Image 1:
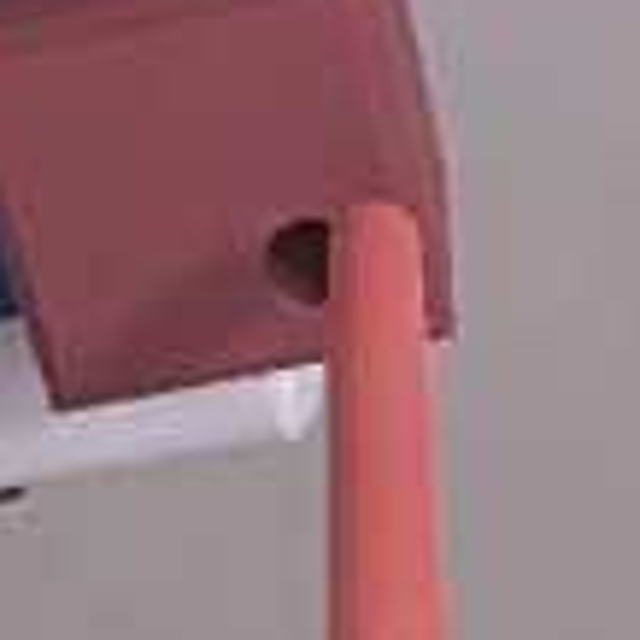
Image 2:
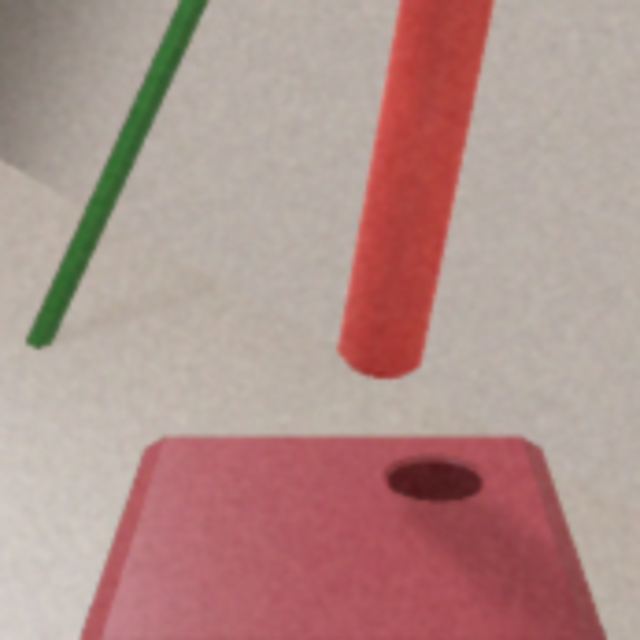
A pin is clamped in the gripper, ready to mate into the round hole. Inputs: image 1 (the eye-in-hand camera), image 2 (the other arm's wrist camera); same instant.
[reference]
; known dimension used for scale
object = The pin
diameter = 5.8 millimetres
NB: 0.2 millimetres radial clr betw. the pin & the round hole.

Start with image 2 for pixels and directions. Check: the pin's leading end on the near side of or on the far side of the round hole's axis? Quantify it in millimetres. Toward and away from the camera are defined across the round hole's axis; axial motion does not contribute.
Far side, 5 mm

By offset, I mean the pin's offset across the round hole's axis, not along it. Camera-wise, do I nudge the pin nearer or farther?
nearer

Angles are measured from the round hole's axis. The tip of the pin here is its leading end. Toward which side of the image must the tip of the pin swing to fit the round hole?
Right

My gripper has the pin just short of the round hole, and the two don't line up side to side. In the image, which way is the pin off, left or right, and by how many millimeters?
Left, 4 mm

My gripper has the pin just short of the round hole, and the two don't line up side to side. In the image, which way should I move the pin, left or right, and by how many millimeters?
Right, 4 mm
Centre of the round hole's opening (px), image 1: (309, 264)
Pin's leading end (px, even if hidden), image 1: (372, 233)
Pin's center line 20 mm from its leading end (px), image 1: (379, 429)
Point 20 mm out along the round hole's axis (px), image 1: (295, 407)
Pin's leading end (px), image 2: (377, 367)
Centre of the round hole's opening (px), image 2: (435, 477)
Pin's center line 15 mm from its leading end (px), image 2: (417, 152)
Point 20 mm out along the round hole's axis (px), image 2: (441, 175)
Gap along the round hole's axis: 6 mm
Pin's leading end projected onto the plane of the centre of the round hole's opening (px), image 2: (376, 442)
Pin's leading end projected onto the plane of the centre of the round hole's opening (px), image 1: (374, 199)
